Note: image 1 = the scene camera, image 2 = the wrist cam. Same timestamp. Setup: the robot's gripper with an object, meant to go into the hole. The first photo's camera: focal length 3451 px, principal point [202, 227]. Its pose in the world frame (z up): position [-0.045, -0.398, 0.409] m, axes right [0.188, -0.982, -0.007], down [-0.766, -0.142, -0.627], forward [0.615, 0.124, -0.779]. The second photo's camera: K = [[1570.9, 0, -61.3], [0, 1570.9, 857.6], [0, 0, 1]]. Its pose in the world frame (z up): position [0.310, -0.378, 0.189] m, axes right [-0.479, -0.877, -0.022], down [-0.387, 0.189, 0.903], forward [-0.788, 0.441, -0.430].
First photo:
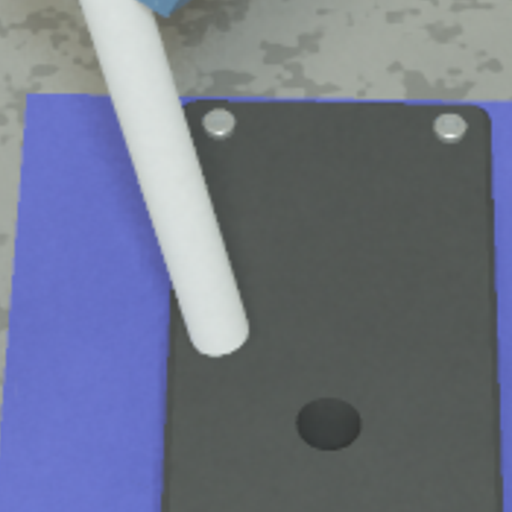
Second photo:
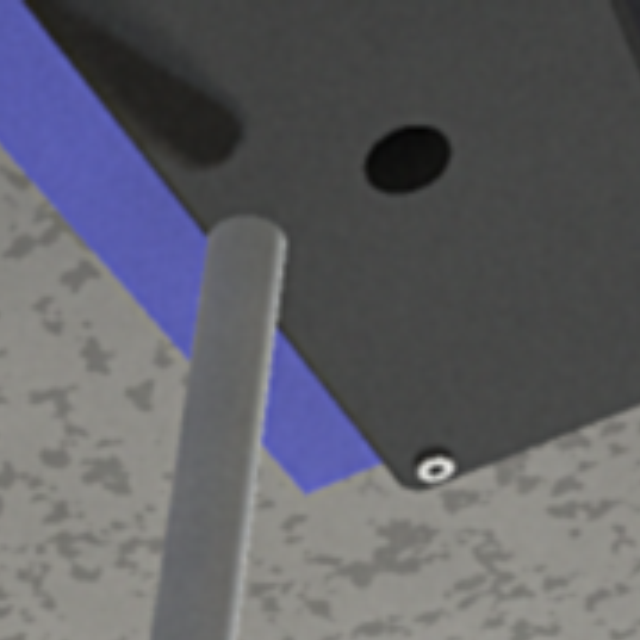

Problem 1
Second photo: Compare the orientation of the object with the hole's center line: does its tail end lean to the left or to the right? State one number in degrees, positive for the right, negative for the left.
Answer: -10

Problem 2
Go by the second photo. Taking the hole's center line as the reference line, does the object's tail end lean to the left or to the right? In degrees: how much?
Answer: 10° left

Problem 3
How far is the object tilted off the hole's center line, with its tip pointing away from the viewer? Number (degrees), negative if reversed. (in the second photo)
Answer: -4

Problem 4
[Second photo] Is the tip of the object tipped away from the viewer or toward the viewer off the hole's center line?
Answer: toward
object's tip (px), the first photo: [219, 331]
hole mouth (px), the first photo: [328, 423]
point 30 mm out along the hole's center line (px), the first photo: [334, 272]
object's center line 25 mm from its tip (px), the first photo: [178, 202]
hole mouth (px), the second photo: [407, 160]
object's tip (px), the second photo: [246, 244]
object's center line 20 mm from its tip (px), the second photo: [221, 425]
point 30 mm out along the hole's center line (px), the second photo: [444, 409]
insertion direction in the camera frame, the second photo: [0.02, -0.90, 0.43]
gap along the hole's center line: 8.4 mm
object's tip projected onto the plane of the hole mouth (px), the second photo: [240, 179]
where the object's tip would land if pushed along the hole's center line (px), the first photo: [219, 372]
